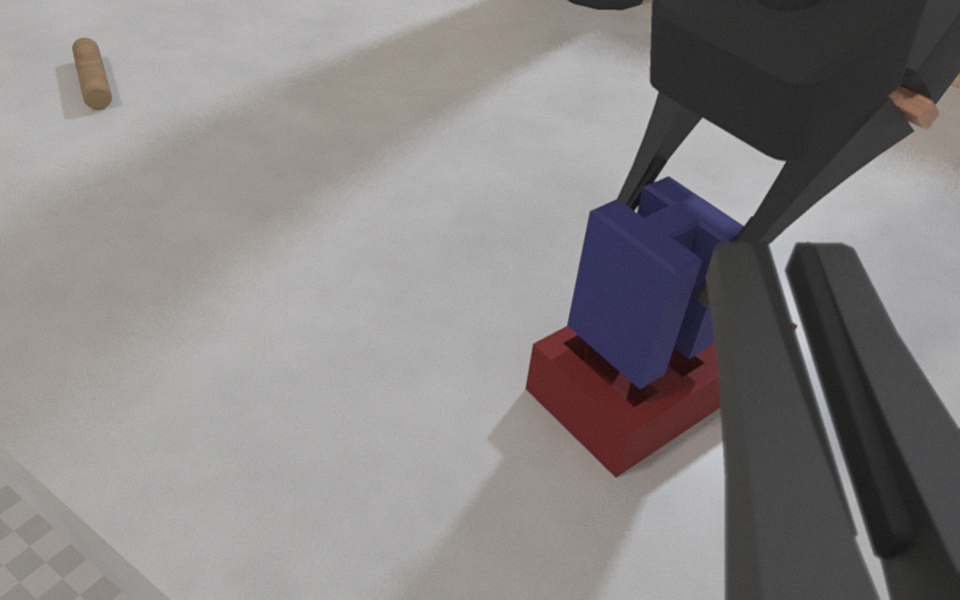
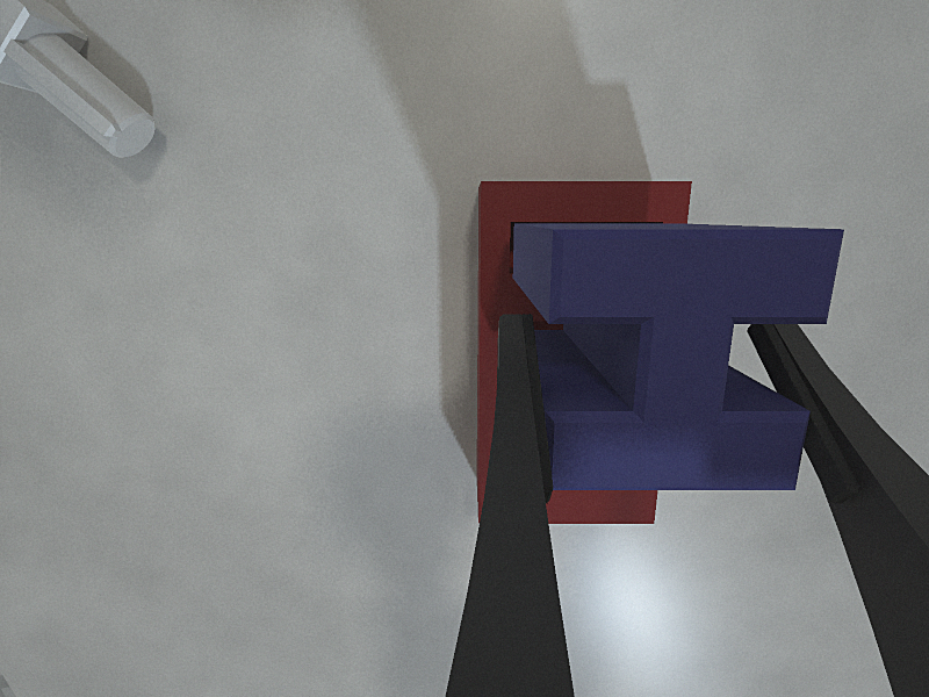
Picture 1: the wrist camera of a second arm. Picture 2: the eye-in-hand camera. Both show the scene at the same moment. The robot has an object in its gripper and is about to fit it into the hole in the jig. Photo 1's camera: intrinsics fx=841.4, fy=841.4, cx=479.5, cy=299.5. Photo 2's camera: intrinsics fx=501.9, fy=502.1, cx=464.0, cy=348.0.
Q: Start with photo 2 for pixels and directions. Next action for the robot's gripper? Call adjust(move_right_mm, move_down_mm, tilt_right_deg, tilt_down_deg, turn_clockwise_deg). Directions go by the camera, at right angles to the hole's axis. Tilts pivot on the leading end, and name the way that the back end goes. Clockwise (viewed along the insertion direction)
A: adjust(0.0, -0.1, 0, 0, 0)

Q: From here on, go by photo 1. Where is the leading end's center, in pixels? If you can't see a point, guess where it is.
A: [638, 337]

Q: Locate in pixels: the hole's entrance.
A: [633, 353]

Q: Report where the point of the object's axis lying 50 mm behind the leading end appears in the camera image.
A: [669, 228]

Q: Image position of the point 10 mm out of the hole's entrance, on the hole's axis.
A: [639, 334]

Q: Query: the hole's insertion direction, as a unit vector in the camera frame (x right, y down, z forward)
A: [-0.07, 0.73, 0.68]

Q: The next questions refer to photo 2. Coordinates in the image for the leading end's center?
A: [589, 303]

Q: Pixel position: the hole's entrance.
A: [582, 297]

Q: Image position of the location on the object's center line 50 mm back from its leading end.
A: [674, 363]

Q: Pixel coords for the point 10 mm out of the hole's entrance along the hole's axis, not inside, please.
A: [591, 304]

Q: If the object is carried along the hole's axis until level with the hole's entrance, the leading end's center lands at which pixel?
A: [581, 298]

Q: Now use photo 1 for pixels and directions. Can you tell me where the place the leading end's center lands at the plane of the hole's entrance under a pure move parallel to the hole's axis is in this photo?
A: [633, 353]
